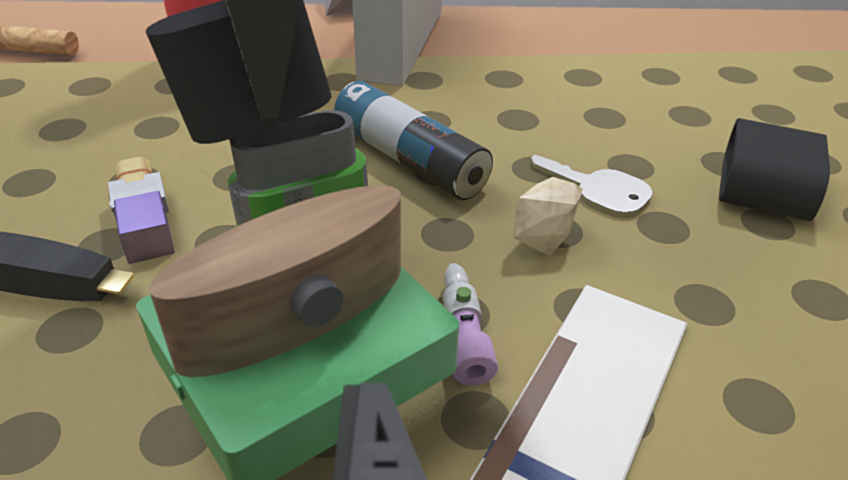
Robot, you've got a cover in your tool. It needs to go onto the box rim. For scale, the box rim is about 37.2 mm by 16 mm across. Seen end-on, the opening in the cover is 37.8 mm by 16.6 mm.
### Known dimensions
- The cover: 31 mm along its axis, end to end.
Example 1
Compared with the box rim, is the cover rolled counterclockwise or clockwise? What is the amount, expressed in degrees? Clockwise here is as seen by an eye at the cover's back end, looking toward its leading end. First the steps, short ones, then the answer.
Across its leading end, its midline runs from [191, 138] to [330, 93]
Matched to the box rim, that would run from [192, 141] to [328, 90]
So it's rolled about 8° clockwise
So: Clockwise, 8°

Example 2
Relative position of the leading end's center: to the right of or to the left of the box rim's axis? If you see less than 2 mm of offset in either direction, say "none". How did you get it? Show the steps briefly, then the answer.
Leading end at [262, 115], box rim at [292, 129]
Gap along the axis ≈ 5.6 mm
Pushed straight on, it lands at [265, 132]
Its miss has a component of 27.0 px left
Scale that way ≈ 3.42 px/mm
Offset = 27.0 / 3.42 = 7.9 mm
So: Left

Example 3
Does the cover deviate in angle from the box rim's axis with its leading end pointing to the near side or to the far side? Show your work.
Leading end at [262, 115]
30 mm back along its center line: [225, 13]
If it were straight, that would be at [244, 11]
The difference has a component of 1.8 px to the far side
At about 1.08 px/mm, that's 1.8 / 1.08 = 1.7 mm
Its back end leans asin(1.7 / 30) = 3° that way, so its leading end points to the near side
So: Near side

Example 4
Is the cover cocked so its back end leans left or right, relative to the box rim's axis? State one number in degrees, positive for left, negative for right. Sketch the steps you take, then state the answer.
Leading end at [262, 115]
30 mm back along its center line: [225, 13]
If it were straight, that would be at [244, 11]
The difference has a component of 19.4 px left
At about 3.83 px/mm, that's 19.4 / 3.83 = 5.1 mm
Its back end leans asin(5.1 / 30) = 10° that way, so its leading end points right
So: 10

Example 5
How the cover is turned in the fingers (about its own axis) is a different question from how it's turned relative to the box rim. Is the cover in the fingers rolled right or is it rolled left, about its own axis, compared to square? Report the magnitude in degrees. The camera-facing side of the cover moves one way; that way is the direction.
Right, 1°
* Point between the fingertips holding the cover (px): [261, 93]
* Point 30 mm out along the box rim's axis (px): [277, 29]
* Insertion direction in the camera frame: [0.03, 0.82, 0.57]
